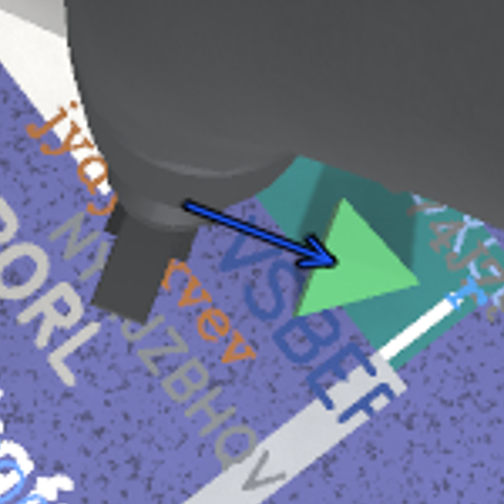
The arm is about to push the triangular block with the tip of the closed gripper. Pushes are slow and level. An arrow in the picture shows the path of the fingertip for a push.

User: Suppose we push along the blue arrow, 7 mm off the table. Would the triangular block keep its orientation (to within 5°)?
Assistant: Yes.
